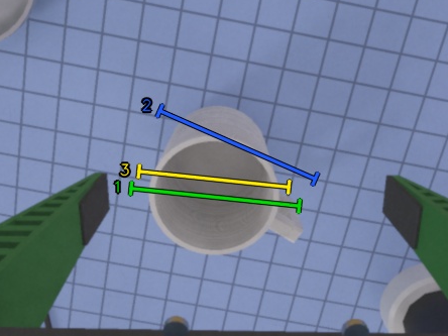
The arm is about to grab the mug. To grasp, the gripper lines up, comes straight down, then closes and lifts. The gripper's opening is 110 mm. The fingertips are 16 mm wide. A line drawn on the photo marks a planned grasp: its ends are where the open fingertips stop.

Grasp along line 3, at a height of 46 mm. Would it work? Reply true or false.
true
